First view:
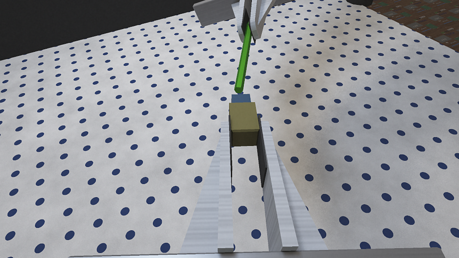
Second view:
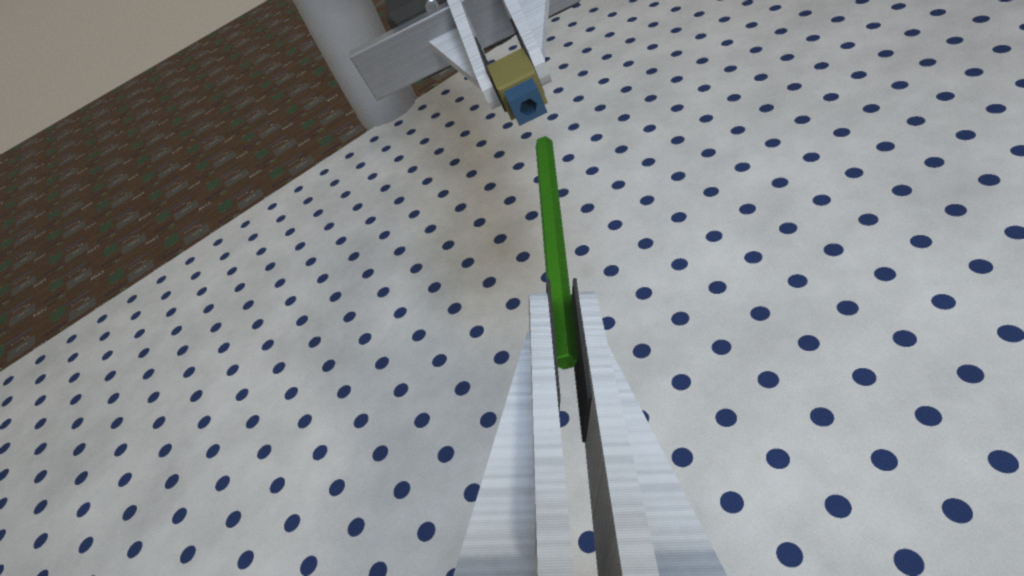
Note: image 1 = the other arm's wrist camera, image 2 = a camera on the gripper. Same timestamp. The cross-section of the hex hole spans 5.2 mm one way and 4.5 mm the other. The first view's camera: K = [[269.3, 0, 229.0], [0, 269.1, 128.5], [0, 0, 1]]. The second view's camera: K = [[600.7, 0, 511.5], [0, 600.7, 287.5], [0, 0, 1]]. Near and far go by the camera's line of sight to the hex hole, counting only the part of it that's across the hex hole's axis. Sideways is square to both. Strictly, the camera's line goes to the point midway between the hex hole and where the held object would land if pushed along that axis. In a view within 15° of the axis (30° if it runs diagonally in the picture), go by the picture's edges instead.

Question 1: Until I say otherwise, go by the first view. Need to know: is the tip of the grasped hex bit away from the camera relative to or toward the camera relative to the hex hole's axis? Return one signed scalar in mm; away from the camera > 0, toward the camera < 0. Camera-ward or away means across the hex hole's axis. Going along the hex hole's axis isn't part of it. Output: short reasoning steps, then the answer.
The first view: tip at x=238, y=90, hex hole at x=240, y=100
The second view: tip at x=543, y=143, hex hole at x=528, y=107
Let g be the gap along the axis, d the offset away from the first view's camera, and s the offset to the right in the first view
s ≈ -0.3 mm
In the first view it looks 5.2 mm out along the axis: 0.68 g - 0.74 d = 5.2
In the second view it looks 9.9 mm out along the axis: 0.48 g + 0.87 d - 0.15 s = 9.9
Solving: g = 12.5 mm, d = 4.4 mm
So: 4.4
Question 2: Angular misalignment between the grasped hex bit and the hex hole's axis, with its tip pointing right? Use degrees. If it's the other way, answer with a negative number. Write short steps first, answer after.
Tip at x=238, y=90
50 mm back along its center line: x=247, y=40
If it were straight, that would be at x=232, y=40
The difference has a component of 14.5 px right
At about 1.55 px/mm, that's 14.5 / 1.55 = 9.4 mm
Its rear end leans asin(9.4 / 50) = 11° that way, so its tip points left
So: -11
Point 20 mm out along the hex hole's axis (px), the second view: x=545, y=142
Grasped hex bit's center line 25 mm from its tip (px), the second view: x=549, y=202
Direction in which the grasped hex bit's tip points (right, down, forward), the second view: [-0.02, -0.72, 0.69]
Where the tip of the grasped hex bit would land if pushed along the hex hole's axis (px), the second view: x=533, y=121
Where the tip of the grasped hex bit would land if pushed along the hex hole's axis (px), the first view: x=240, y=107
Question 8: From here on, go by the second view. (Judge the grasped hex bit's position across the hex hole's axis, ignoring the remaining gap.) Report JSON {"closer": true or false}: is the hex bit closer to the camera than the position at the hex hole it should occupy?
{"closer": false}
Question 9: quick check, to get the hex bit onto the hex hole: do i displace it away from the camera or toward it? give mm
toward the camera, 4.5 mm
